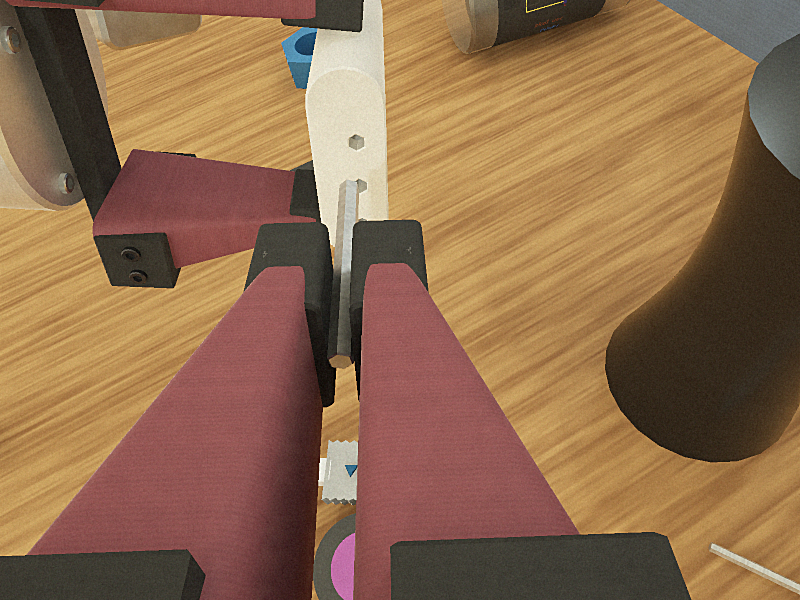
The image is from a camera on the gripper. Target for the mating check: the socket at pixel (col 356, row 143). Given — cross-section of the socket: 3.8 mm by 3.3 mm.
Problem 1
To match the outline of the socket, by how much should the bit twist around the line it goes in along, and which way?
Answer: Clockwise, 11°.

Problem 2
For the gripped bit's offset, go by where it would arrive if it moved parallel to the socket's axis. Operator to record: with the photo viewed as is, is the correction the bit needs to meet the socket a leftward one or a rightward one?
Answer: Rightward

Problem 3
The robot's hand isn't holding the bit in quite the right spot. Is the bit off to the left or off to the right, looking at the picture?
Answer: It's off to the left.

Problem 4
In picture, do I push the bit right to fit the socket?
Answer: Yes

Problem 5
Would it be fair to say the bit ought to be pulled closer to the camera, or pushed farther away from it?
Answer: pushed

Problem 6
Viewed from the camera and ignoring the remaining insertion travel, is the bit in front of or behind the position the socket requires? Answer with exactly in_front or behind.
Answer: in_front
